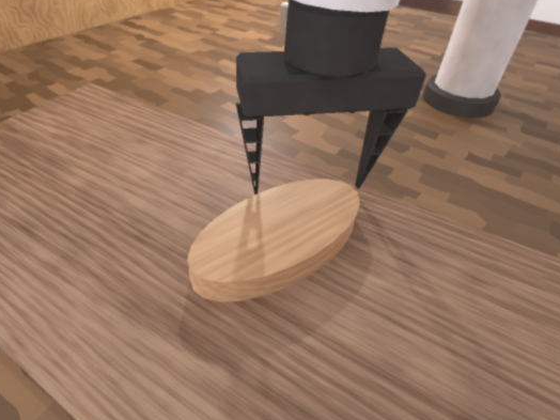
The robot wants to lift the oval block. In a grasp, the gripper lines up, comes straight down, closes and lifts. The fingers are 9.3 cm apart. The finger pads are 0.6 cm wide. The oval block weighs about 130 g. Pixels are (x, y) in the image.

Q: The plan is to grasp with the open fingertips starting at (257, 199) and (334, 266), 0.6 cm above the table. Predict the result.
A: It's held firmly, and lifts cleanly.
